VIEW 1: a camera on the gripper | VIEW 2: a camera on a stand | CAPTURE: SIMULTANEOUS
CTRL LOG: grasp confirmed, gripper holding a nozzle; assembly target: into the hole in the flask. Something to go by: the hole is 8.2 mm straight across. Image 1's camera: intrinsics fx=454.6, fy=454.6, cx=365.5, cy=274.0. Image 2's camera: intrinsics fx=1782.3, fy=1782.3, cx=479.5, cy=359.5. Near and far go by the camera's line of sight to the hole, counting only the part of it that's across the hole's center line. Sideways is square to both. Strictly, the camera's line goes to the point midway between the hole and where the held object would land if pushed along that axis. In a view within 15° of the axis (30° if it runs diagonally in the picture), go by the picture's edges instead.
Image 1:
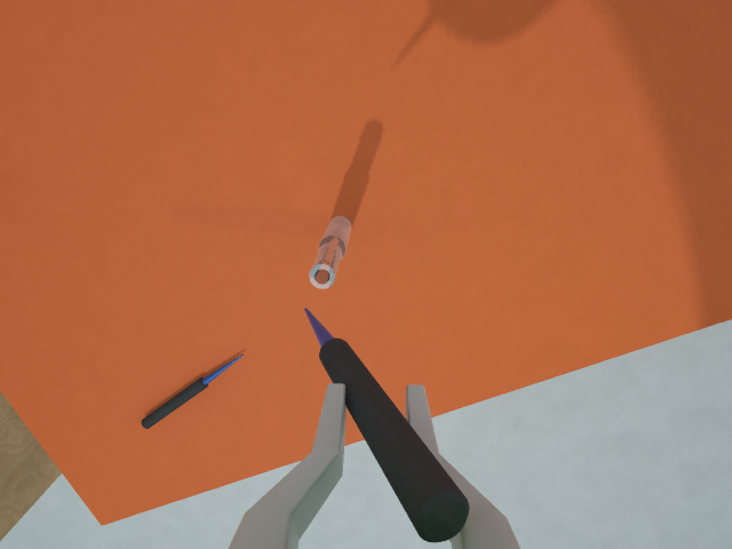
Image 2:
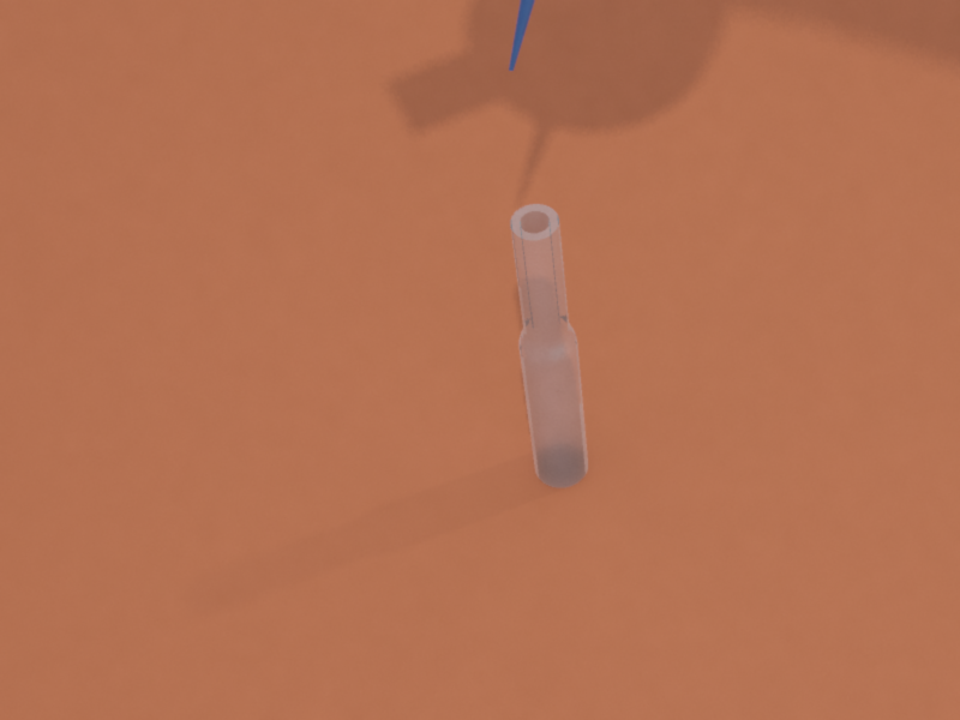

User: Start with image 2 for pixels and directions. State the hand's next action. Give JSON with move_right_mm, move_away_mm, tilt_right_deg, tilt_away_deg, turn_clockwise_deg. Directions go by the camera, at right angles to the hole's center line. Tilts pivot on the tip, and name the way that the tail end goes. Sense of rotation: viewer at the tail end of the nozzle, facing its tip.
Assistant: {"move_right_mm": 1.7, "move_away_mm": -3.7, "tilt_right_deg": -17, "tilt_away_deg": -11, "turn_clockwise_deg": 0}
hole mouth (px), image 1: (322, 276)
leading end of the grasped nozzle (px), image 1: (305, 309)
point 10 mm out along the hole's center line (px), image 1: (319, 283)
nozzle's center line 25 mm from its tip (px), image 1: (320, 331)
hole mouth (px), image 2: (534, 222)
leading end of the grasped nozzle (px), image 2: (511, 69)
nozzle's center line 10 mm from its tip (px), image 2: (519, 35)
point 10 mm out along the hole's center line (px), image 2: (531, 197)
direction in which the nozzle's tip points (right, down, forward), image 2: [-0.19, 0.75, 0.63]
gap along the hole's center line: 53 mm
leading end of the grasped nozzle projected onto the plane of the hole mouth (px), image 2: (527, 212)
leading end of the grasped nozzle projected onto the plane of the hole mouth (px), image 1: (321, 269)
